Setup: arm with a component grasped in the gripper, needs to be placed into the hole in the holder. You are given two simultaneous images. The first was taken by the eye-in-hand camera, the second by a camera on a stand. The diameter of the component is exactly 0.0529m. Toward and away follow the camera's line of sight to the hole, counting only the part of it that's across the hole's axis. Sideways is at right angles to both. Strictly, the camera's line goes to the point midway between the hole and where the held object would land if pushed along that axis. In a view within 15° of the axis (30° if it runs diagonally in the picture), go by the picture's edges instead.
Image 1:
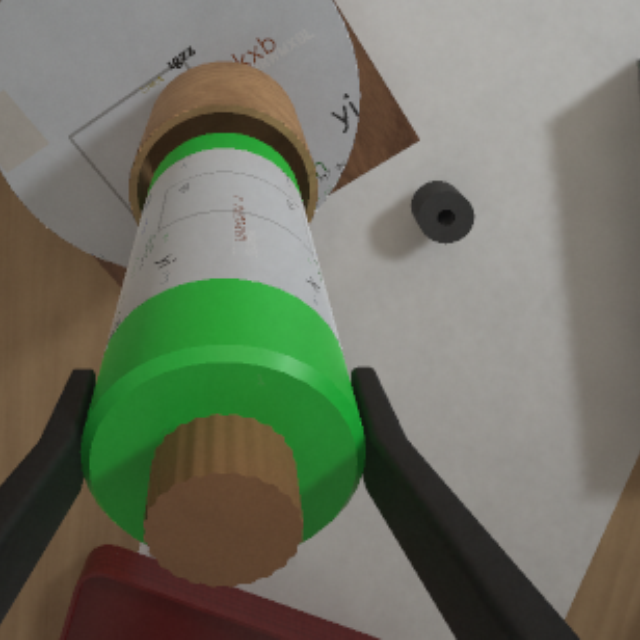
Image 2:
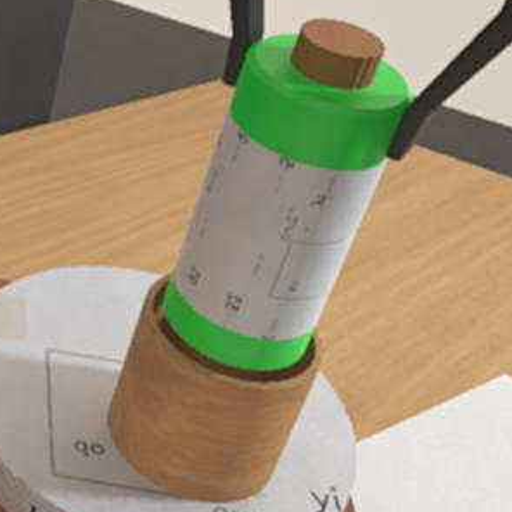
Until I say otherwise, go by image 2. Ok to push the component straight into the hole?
Yes. It's lined up and straight, so push it straight in.
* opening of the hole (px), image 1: [223, 194]
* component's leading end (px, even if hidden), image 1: [224, 201]
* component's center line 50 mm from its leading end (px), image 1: [223, 281]
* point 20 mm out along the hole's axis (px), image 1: [223, 221]
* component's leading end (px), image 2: [232, 324]
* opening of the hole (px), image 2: [233, 325]
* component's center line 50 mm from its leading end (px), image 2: [273, 217]
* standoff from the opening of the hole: 1.7 mm
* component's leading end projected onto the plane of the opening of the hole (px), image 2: [231, 327]
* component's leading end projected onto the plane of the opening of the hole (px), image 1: [224, 199]
